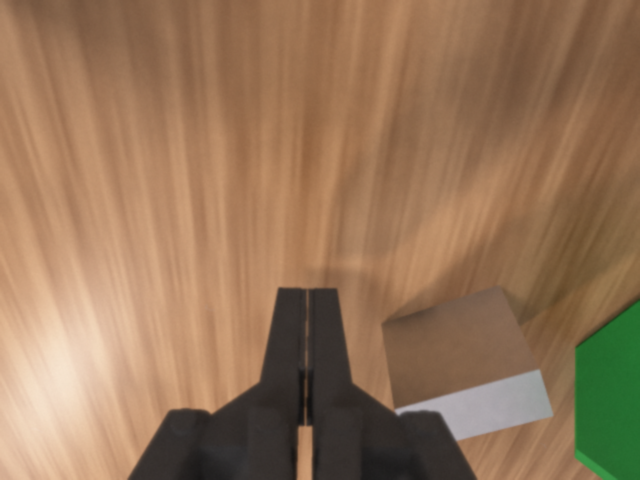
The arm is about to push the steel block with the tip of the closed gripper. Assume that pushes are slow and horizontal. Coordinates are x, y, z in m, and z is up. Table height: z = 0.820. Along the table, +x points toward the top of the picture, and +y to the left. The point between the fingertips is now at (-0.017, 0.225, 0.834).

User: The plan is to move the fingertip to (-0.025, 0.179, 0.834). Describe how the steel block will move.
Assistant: It slides, and turns clockwise by about 15° (seen from above).

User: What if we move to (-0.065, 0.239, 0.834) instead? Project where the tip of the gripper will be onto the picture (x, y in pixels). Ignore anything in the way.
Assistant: (266, 424)
